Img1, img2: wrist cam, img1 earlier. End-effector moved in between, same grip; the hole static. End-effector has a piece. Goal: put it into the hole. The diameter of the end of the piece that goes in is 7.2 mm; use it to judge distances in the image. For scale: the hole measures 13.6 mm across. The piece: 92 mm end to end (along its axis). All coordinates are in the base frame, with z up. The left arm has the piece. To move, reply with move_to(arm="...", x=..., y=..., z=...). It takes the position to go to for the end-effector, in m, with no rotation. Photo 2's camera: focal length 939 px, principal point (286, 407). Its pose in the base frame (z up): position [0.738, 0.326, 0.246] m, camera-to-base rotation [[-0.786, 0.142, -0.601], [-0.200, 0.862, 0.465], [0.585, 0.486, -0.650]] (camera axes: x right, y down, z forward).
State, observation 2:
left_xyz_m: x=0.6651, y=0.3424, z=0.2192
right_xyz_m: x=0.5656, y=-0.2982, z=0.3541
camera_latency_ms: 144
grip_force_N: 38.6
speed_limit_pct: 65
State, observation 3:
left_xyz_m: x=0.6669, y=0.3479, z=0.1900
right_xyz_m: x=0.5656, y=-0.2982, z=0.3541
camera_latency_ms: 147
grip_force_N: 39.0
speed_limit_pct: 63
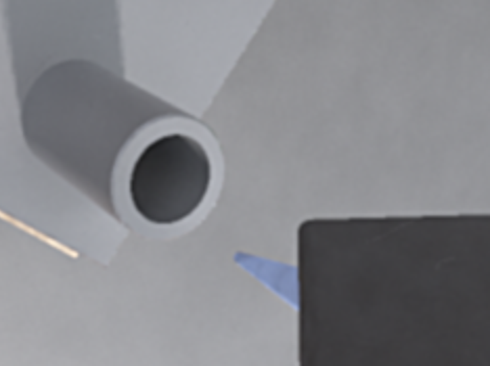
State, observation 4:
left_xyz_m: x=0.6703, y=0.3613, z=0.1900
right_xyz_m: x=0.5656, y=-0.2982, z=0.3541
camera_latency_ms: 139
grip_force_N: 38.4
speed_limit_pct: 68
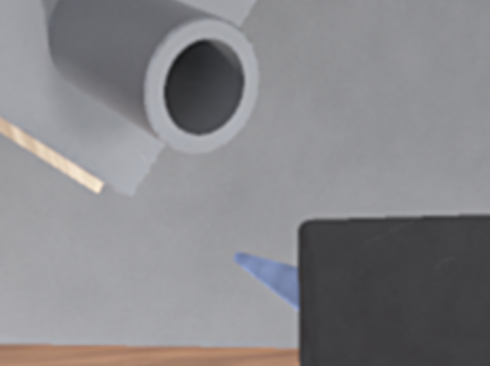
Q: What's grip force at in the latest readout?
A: 38.4 N
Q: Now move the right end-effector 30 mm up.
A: move_to(arm="right", x=0.5656, y=-0.2982, z=0.3841)
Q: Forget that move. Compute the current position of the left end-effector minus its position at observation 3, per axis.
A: x=0.0034, y=0.0134, z=0.0000
